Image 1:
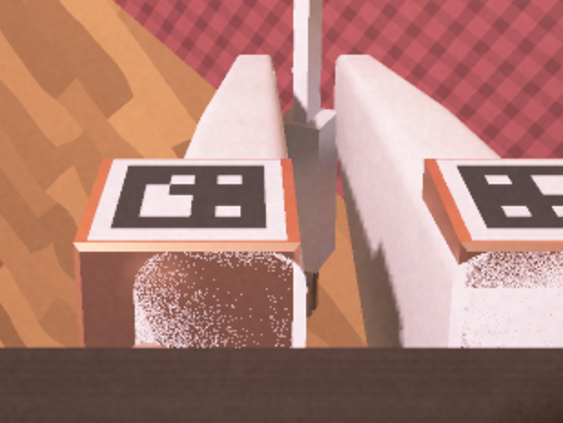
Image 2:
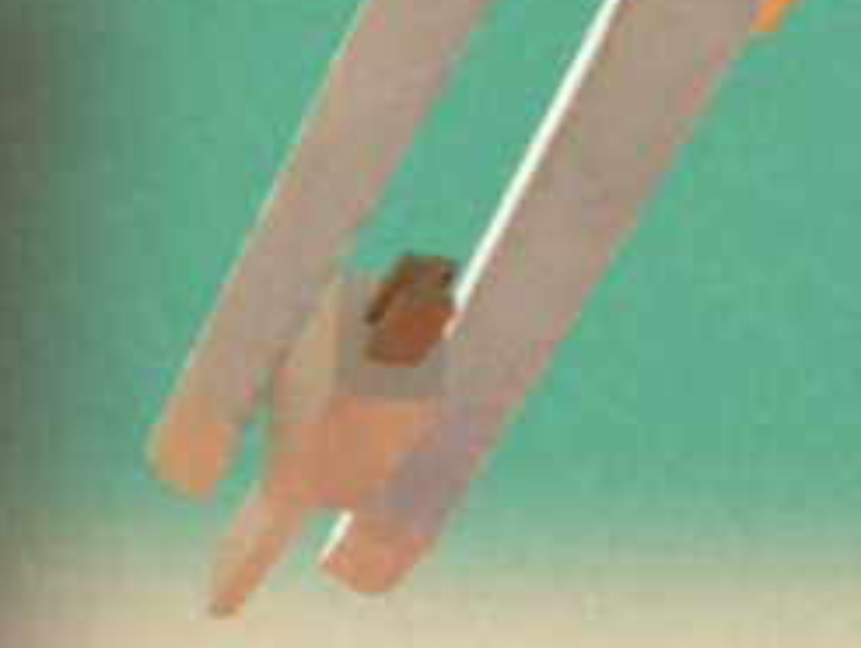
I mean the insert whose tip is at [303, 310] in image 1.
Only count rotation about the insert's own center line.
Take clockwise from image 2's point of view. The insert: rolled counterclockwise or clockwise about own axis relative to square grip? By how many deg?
Counterclockwise, 25 deg

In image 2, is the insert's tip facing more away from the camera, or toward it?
Toward
